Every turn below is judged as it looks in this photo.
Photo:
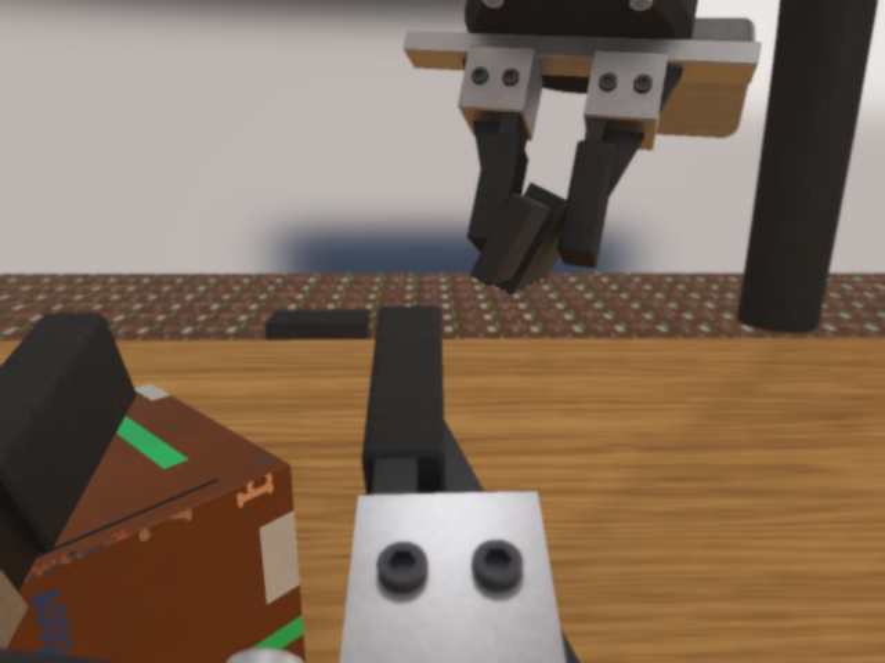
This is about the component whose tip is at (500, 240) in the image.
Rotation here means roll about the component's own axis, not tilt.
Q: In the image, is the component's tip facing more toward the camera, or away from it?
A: Toward

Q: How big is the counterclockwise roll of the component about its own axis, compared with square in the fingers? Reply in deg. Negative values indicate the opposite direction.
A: -21
